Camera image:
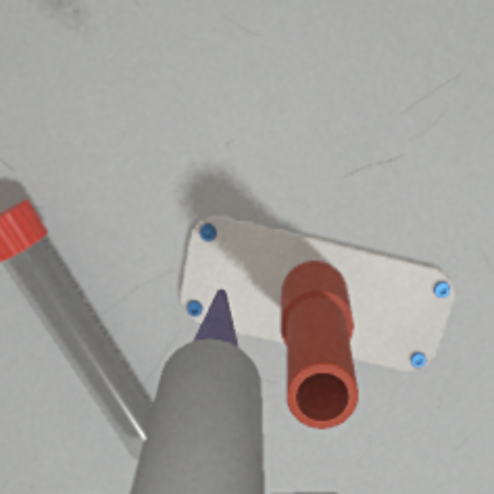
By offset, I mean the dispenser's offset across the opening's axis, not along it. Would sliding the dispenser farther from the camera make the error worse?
No

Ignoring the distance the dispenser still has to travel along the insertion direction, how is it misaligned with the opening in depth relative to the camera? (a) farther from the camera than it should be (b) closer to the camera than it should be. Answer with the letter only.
b

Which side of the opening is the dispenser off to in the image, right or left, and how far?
Left, 22.6 mm

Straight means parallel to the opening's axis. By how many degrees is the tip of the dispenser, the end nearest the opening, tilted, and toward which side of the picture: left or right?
2° to the left

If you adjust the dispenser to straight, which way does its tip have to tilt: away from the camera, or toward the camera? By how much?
Toward the camera, 3 degrees

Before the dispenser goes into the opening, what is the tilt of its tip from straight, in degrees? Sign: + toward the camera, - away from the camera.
-3°

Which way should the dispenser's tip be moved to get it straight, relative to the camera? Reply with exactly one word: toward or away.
toward
